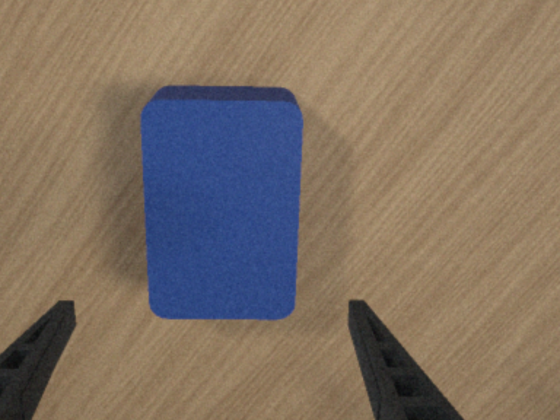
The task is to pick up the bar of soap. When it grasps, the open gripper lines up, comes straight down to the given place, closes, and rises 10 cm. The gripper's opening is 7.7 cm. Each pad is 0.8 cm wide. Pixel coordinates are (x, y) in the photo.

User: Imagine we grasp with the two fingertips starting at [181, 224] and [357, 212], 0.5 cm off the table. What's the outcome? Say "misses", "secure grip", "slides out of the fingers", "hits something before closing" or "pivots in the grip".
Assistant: hits something before closing
